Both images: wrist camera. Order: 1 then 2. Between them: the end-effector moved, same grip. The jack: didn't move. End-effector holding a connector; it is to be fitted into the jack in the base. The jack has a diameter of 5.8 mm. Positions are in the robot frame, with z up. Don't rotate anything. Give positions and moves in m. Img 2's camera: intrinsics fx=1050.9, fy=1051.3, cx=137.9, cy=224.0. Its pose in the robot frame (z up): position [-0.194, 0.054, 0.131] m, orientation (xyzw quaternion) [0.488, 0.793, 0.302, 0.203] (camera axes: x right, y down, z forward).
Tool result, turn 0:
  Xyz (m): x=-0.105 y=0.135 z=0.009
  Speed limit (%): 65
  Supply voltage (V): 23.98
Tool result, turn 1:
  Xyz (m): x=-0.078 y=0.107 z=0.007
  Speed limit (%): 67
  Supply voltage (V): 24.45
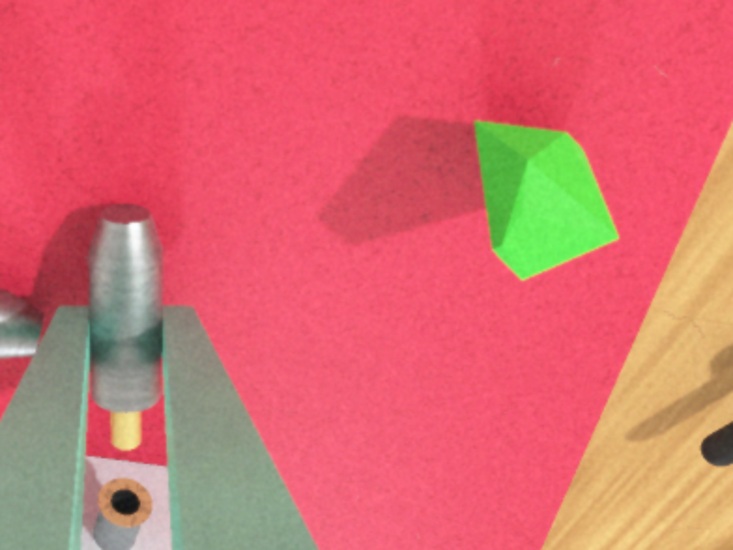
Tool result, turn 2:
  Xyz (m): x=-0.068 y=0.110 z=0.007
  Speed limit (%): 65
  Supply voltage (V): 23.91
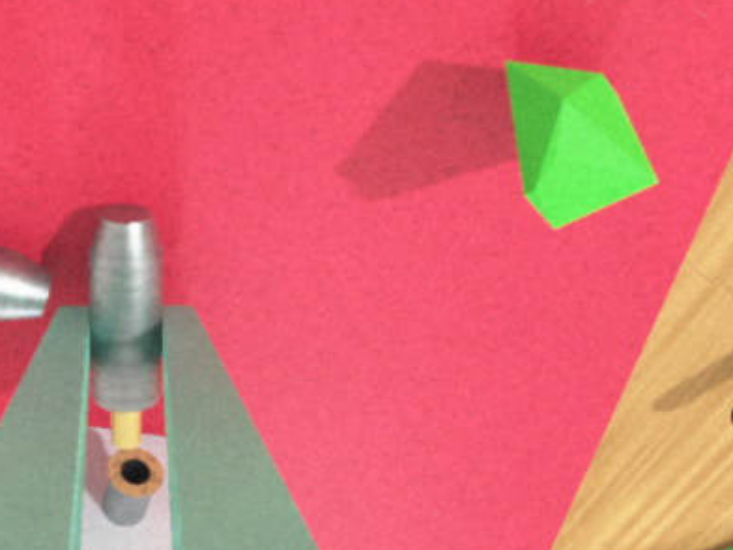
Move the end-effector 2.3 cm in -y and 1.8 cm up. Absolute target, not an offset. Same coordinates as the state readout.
x=-0.068 y=0.087 z=0.025
